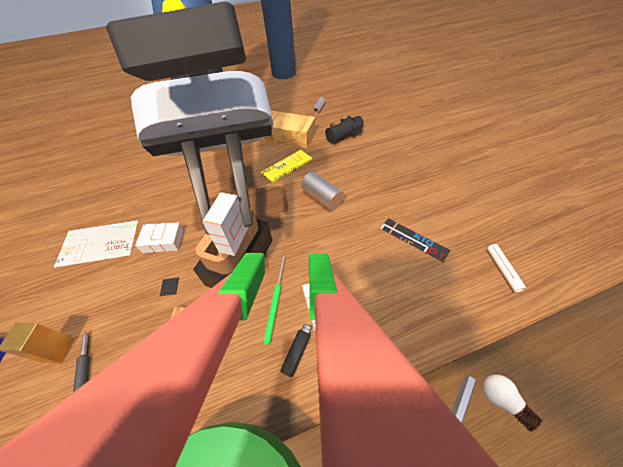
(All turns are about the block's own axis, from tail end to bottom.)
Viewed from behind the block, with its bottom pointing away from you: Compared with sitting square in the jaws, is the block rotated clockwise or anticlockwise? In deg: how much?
Clockwise, 29°
